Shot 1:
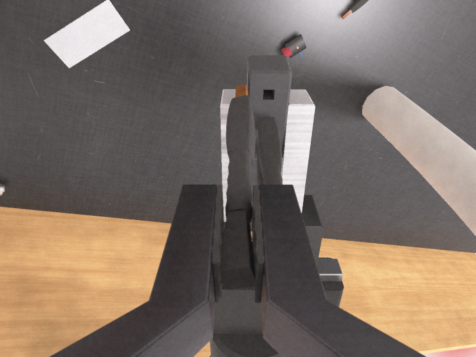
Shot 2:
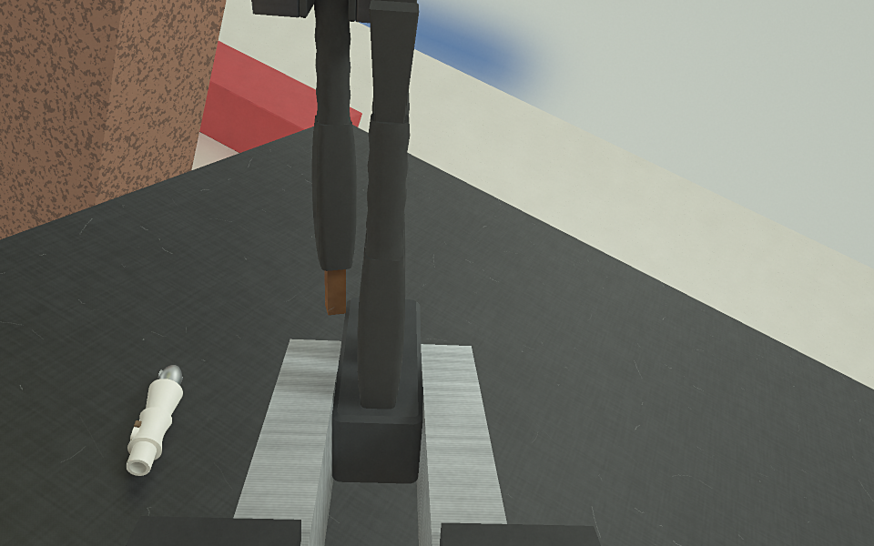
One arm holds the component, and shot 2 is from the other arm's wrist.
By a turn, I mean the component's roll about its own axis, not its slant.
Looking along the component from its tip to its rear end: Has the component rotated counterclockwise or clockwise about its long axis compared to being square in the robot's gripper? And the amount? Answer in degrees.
Clockwise, 14 degrees

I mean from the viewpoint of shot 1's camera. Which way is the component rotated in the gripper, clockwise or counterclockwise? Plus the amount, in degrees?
Counterclockwise, 14 degrees
